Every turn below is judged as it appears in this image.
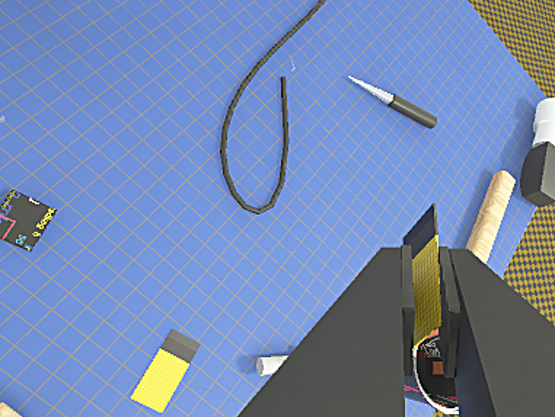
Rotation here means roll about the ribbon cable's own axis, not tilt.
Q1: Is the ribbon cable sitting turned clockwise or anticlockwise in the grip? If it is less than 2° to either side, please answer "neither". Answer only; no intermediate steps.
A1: Clockwise
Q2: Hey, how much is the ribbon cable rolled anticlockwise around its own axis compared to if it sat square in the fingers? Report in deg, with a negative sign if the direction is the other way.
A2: -28
